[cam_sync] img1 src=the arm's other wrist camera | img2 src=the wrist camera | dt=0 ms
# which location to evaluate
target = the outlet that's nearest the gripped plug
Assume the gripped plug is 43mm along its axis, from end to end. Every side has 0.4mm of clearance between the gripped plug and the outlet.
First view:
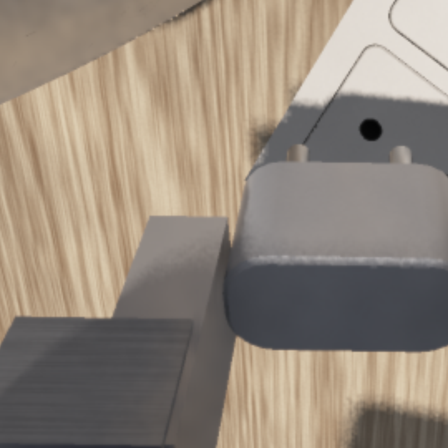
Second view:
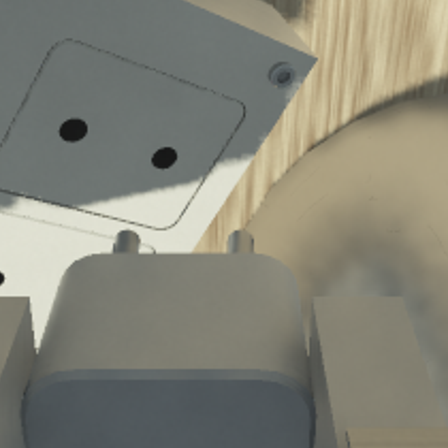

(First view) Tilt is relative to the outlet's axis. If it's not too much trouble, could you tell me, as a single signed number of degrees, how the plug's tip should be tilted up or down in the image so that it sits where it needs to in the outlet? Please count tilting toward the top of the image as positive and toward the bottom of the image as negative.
-11°
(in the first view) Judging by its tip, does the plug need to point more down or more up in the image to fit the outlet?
down
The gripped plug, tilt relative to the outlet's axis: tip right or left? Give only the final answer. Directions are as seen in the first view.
left
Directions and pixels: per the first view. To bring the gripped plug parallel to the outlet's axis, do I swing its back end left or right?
left
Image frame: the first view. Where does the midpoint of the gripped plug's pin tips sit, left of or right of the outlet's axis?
left
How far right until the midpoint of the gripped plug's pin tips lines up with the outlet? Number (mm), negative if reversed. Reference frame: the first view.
+6
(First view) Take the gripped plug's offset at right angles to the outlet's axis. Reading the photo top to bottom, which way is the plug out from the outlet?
Toward the top
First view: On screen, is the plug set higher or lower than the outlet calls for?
higher
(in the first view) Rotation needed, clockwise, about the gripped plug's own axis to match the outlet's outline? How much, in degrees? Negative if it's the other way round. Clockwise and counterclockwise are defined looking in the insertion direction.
+30
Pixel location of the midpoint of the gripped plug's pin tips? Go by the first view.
(349, 153)
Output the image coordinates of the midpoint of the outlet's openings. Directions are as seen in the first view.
(406, 157)
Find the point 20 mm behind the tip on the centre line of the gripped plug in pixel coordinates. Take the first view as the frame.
(349, 216)
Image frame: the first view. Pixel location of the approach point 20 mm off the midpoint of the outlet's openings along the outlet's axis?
(379, 192)
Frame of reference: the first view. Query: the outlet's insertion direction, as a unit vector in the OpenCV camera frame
[0.32, -0.44, 0.84]
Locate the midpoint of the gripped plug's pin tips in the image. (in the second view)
(184, 239)
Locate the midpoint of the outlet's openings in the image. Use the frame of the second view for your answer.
(120, 144)
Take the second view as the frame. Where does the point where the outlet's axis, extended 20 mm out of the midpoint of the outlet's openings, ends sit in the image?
(147, 214)
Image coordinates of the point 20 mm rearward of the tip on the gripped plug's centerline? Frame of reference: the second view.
(178, 314)
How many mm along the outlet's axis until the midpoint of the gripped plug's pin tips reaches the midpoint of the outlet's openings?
20 mm
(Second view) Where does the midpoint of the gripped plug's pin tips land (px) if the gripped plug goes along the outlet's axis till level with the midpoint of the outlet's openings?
(154, 168)
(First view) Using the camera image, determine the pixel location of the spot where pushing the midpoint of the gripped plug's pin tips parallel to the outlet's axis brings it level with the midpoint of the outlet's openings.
(380, 121)
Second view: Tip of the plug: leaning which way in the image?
Right
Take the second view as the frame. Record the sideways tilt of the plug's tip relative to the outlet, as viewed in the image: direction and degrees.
Right, 15°
